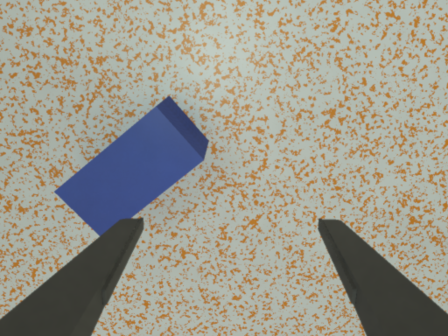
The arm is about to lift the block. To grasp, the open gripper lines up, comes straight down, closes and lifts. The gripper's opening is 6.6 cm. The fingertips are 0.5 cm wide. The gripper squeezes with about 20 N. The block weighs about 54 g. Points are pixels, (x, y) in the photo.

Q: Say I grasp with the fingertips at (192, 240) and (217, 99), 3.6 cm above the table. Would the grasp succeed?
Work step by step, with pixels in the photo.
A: Way in: clear.
Between the pads: nothing. They close 0.6 cm short of it.
Answer: No.
